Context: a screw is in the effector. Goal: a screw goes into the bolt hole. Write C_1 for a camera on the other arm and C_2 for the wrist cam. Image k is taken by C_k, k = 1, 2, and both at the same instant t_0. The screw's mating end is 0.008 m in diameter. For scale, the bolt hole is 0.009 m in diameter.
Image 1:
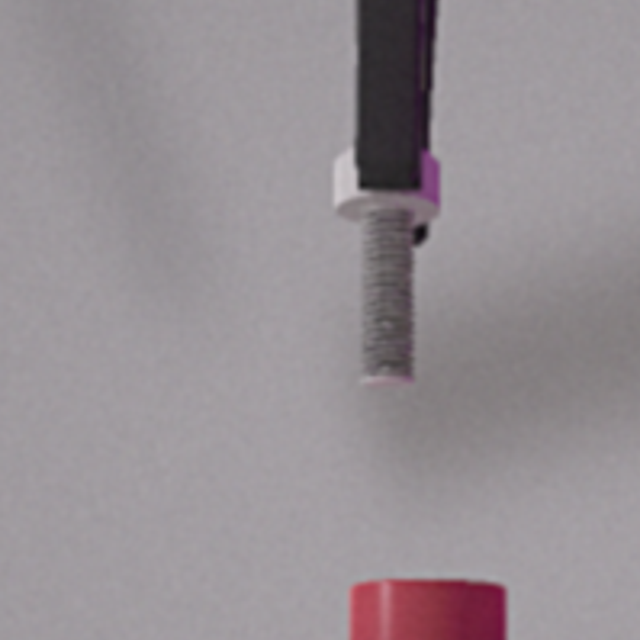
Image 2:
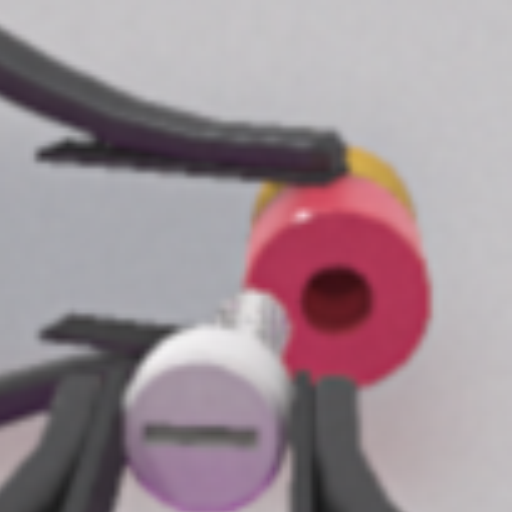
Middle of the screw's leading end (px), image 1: (388, 383)
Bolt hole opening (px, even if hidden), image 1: (428, 586)
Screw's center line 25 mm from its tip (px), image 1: (388, 211)
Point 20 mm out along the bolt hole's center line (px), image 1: (429, 452)
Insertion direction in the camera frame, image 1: [0.00, 0.98, -0.17]
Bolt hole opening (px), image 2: (337, 301)
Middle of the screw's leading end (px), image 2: (252, 327)
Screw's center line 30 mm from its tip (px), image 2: (205, 426)
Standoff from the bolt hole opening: 2.81 cm
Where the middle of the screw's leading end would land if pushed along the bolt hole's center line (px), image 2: (259, 256)
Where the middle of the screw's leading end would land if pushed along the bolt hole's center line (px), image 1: (385, 579)
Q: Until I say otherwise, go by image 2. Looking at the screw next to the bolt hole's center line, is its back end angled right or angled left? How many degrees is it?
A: Left, 6°
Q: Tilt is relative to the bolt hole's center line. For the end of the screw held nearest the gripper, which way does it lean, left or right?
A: left
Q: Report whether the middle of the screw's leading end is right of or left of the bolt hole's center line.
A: Left
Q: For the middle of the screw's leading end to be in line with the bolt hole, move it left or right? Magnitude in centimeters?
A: Right, 0.95 cm
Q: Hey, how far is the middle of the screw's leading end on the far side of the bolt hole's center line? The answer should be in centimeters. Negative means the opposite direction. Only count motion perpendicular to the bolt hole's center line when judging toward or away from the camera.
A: -0.53
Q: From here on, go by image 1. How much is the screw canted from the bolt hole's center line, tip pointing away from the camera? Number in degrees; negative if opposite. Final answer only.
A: 6
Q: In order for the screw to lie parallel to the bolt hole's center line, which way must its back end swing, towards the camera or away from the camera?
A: Away
